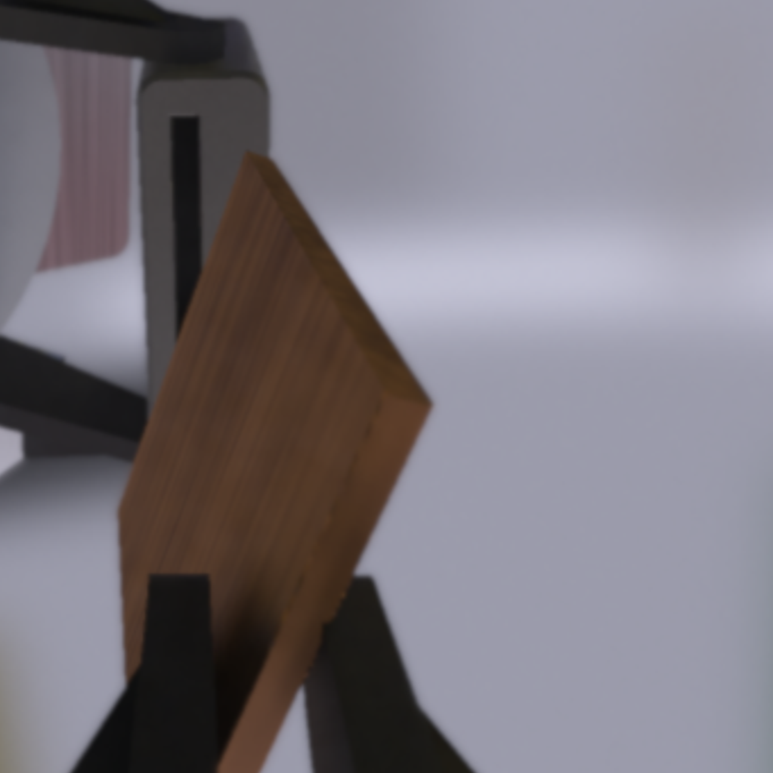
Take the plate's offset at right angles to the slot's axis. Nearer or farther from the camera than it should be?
nearer

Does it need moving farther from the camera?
Yes.

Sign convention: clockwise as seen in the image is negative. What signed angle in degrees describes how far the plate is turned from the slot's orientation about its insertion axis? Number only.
-20

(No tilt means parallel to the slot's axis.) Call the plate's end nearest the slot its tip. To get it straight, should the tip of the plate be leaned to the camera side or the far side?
Lean it 2° to the camera side.

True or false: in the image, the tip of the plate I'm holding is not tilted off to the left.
False

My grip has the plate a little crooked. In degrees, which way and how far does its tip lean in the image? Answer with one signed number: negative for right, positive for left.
5°

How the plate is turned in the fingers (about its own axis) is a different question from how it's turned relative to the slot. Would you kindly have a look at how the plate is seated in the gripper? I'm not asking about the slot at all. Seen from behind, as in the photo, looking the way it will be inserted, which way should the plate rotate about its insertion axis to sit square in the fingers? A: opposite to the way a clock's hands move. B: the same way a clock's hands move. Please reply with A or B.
A

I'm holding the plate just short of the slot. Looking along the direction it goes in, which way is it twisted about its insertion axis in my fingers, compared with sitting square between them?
Clockwise

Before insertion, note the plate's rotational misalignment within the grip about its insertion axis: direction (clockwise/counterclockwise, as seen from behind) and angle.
Clockwise, 19°
